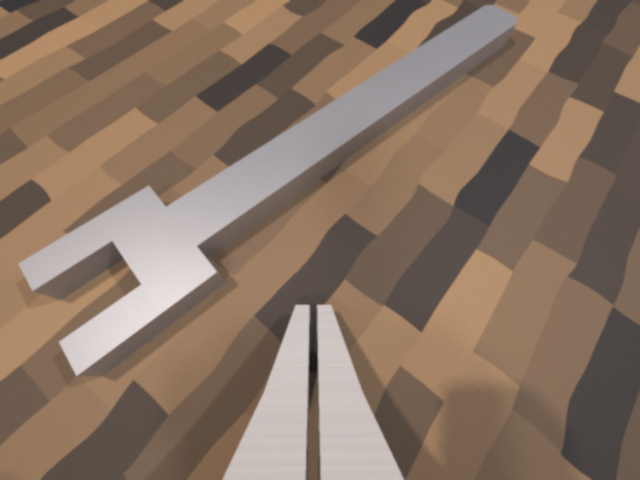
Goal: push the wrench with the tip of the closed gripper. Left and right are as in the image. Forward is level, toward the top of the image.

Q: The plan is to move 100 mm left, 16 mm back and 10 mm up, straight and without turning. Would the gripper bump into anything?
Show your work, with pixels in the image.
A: Path of the gripper's tip: (313, 313) to (3, 355)
Height above the table: 4 mm to 14 mm
After 52 mm, a finger hits the wrench at (143, 325).
Answer: Yes

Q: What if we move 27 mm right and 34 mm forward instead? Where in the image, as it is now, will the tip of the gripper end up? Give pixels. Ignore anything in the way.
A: (377, 232)
